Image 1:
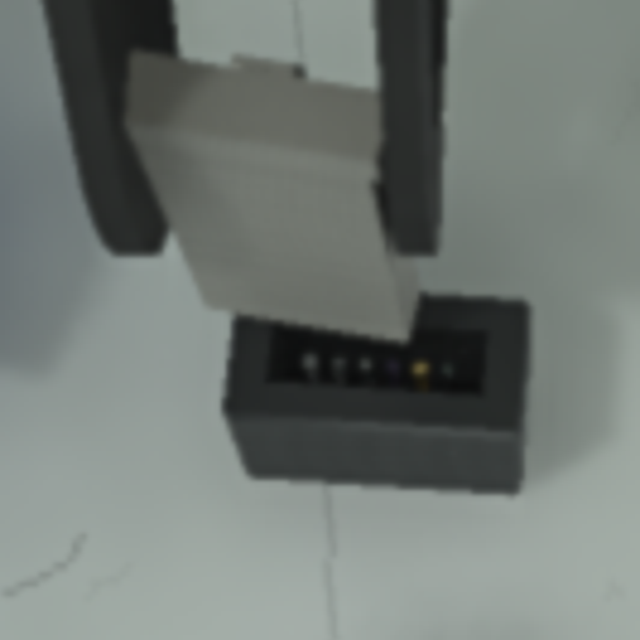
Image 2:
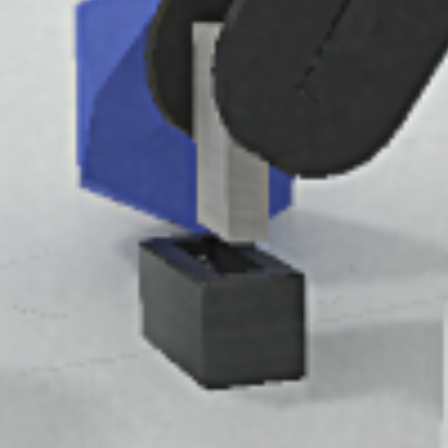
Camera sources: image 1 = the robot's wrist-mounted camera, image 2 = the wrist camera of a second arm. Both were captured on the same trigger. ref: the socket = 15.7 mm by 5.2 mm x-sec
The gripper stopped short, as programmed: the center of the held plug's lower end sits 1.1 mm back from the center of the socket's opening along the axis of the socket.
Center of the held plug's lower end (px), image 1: [314, 299]
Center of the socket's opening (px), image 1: [377, 356]
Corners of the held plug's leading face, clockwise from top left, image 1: [222, 256], [421, 289], [407, 343], [206, 309]
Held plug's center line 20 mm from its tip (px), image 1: [261, 133]
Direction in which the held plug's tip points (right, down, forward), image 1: [0.01, 0.32, 0.95]
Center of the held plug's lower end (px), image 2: [232, 232]
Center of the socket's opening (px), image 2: [217, 255]
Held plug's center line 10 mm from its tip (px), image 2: [230, 142]
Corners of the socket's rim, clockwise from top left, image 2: [169, 242], [214, 237], [269, 269], [220, 275]
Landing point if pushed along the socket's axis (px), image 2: [232, 242]
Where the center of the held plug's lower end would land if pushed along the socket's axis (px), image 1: [315, 306]

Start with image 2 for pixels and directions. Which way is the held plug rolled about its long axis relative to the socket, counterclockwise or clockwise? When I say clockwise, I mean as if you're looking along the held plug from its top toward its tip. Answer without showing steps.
Clockwise

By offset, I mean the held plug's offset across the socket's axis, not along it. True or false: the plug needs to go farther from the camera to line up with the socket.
False

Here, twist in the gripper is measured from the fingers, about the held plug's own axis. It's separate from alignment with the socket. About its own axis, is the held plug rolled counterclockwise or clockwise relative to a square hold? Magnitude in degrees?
Clockwise, 11.7 degrees

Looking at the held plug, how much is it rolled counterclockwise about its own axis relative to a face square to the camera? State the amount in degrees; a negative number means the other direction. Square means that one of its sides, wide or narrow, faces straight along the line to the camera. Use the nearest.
13.4

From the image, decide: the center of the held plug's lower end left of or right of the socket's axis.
Right

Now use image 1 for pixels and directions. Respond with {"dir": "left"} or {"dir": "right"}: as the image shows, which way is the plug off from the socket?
{"dir": "left"}

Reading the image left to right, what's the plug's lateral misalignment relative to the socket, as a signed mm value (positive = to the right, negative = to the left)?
-3.7 mm
